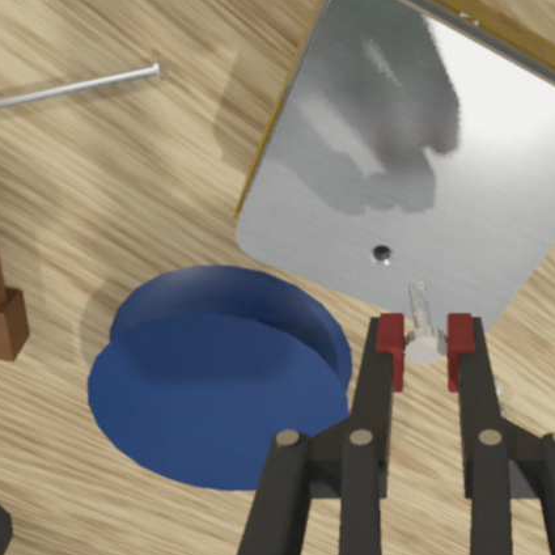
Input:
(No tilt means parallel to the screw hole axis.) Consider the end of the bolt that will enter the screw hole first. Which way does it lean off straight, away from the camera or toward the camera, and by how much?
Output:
Toward the camera, 10°
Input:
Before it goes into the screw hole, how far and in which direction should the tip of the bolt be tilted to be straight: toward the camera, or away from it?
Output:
10° away from the camera
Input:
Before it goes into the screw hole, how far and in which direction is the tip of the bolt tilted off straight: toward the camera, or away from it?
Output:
10° toward the camera
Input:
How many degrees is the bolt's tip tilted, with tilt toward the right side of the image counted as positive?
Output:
-4°
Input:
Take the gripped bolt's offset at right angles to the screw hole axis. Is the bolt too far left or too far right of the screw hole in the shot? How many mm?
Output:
Right, 10.5 mm
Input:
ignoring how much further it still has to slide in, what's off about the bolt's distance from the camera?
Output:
it's too close
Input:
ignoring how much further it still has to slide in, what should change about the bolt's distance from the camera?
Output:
make it farther
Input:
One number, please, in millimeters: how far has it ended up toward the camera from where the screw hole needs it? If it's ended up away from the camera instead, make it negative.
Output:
+12.7 mm
